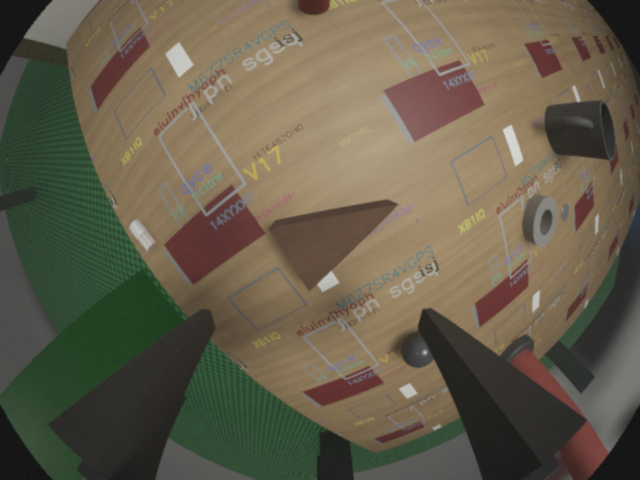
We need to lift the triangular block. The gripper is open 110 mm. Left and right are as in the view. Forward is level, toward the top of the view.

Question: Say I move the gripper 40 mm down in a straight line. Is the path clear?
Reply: Yes.
